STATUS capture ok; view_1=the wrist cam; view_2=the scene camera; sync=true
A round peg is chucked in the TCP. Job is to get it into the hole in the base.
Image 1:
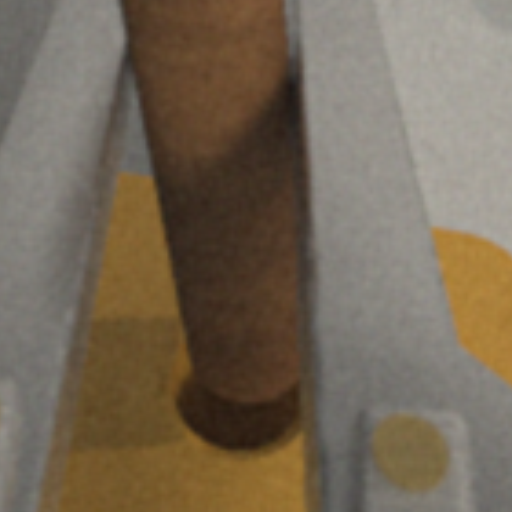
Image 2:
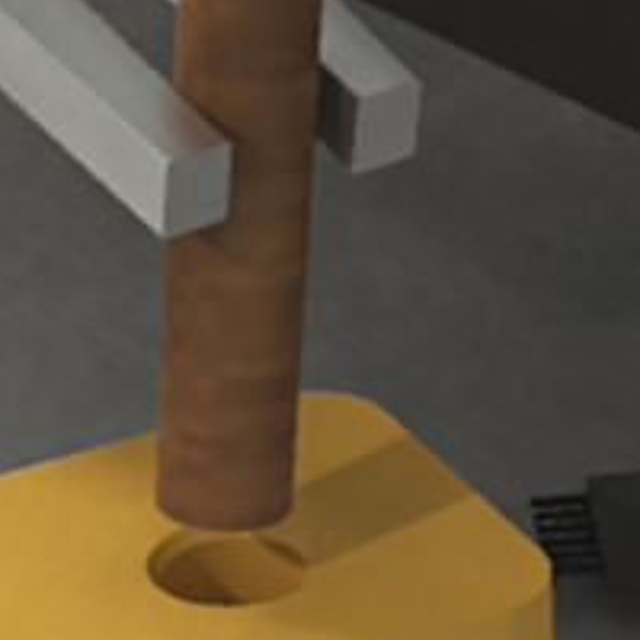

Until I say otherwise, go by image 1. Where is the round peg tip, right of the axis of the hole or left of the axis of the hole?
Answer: right

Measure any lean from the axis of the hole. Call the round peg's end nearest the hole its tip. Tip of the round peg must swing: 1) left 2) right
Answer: 1

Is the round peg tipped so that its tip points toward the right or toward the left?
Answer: Its tip points toward the right.
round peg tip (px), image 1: [249, 336]
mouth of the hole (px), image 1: [238, 372]
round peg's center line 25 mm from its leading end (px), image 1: [232, 210]
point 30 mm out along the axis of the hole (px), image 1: [251, 226]
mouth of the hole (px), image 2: [235, 561]
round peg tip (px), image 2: [223, 502]
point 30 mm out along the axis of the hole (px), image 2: [218, 329]
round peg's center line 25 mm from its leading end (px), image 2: [234, 299]
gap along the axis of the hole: 8.1 mm
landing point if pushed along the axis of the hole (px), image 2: [228, 564]
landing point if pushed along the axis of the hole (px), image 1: [246, 372]
